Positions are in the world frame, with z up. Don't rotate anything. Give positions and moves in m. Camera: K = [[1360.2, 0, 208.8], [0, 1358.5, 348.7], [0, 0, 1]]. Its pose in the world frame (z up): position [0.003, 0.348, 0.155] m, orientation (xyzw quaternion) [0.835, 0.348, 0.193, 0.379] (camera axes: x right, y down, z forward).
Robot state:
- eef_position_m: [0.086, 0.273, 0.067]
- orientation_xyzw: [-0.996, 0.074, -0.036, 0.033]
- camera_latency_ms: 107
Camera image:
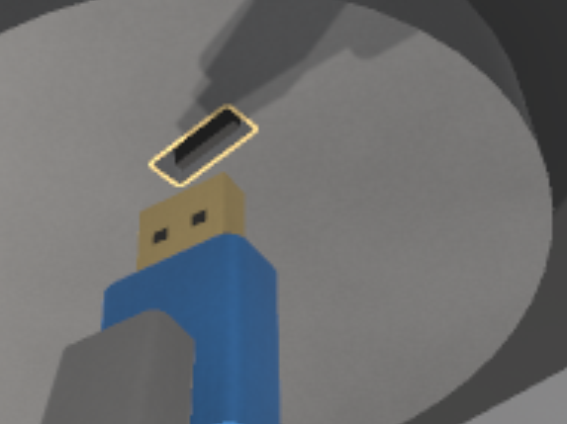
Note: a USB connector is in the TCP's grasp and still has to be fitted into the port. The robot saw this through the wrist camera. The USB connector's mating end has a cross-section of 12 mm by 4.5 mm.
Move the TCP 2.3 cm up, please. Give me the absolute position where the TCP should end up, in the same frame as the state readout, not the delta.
[0.086, 0.273, 0.090]
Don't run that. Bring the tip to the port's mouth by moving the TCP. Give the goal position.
[0.086, 0.275, 0.059]
